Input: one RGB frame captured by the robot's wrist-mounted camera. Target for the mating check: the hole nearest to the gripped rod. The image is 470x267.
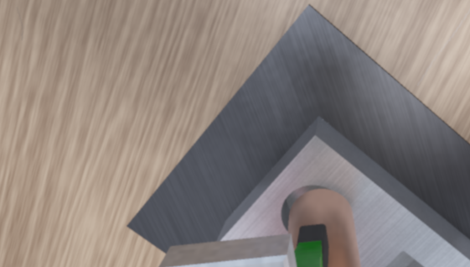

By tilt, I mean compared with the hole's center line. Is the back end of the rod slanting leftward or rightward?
It slants rightward.

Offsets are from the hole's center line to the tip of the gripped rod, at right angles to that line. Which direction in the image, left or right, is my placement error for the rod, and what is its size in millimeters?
Right, 3 mm

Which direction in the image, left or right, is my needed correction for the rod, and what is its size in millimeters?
Left, 3 mm

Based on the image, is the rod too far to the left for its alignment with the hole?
No

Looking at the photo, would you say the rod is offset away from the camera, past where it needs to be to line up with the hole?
No

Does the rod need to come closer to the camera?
No.
